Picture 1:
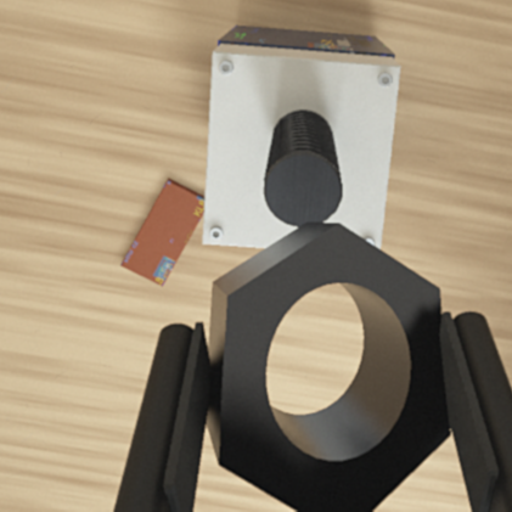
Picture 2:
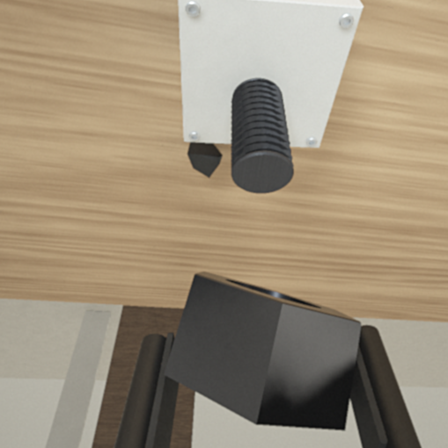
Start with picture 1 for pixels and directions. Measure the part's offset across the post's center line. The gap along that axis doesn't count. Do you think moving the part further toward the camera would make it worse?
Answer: No
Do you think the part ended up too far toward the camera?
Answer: No
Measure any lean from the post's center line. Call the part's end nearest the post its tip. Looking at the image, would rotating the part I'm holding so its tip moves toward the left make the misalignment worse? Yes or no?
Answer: Yes
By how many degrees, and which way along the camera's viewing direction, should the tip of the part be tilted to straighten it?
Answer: 27° toward the camera
